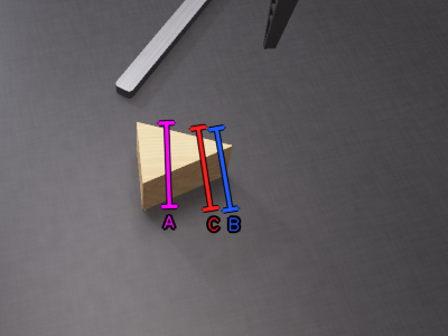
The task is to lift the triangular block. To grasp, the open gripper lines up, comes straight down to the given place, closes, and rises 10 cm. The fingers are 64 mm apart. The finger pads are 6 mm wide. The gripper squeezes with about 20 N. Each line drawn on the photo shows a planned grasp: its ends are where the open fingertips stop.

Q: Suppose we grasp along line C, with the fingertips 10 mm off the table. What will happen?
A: It's held firmly, and lifts cleanly.
